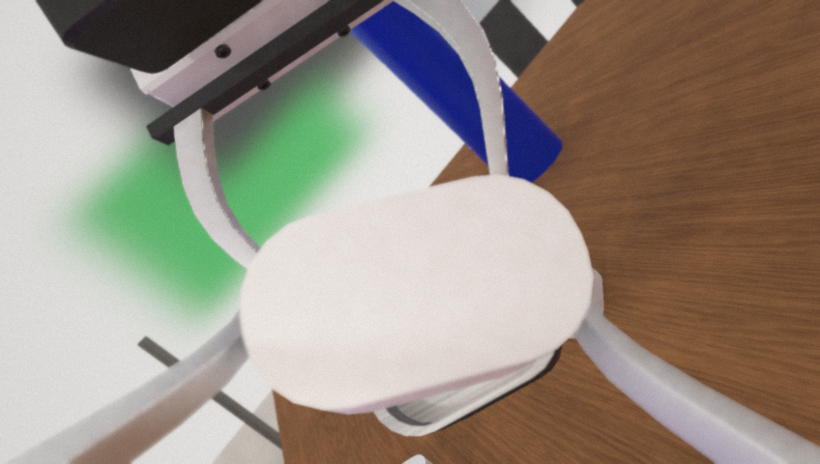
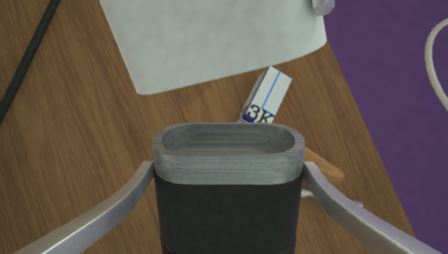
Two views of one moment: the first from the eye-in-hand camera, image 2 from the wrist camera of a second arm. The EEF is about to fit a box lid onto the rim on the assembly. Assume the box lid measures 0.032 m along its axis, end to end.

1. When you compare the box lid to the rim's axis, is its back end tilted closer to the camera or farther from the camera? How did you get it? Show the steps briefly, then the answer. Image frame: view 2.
If it were straight, the box lid would be seen about 79° from end-on
It's seen about 81° from end-on
Its back end leans 81 - 79 = 2° farther from the camera, so its leading end points closer to the camera
=> farther
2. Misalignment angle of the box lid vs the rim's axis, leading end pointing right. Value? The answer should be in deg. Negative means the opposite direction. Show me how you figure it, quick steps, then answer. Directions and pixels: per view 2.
Leading end at (226, 65)
10 mm back along its center line: (216, 32)
If it were straight, that would be at (226, 30)
The difference has a component of 9.7 px left
At about 3.48 px/mm, that's 9.7 / 3.48 = 2.8 mm
Its back end leans asin(2.8 / 10) = 16° that way, so its leading end points right
=> +16
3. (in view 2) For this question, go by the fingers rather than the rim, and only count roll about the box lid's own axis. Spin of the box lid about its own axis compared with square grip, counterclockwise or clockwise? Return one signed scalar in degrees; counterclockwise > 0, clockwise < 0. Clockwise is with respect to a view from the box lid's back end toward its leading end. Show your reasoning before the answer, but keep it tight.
Across its leading end, its midline runs from (145, 86) to (326, 40)
Square in the fingers, that would run from (156, 80) to (324, 45)
So it's rolled about 14° counterclockwise
=> +14
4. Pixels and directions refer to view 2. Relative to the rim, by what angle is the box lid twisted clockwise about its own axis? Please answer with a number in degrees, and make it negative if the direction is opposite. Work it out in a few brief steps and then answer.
Across its leading end, its midline runs from (145, 86) to (326, 40)
Matched to the rim, that would run from (137, 91) to (322, 37)
So it's rolled about 13° clockwise
=> +13
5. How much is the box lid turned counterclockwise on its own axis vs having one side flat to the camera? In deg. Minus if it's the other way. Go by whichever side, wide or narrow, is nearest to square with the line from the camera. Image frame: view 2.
-16
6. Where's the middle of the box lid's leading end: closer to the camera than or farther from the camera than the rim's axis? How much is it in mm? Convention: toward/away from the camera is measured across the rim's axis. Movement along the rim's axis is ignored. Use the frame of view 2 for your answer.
closer, 7.3 mm
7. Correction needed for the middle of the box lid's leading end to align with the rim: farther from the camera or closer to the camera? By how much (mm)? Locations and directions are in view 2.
farther, 7.3 mm
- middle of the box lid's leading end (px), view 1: (417, 319)
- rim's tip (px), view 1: (455, 354)
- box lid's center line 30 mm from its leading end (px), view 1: (416, 286)
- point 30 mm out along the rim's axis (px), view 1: (427, 350)
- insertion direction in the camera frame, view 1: [0.28, 0.23, 0.93]
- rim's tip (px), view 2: (228, 137)
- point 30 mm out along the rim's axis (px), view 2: (228, 51)
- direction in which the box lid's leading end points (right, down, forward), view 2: [0.28, 0.90, 0.34]
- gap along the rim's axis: 27.0 mm
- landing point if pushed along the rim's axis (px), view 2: (226, 146)
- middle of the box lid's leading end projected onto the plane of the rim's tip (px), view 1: (444, 328)
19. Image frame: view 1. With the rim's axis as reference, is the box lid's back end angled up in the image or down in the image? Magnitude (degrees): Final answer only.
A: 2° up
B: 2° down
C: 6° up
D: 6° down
C
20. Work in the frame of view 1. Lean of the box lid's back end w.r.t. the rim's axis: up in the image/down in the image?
up
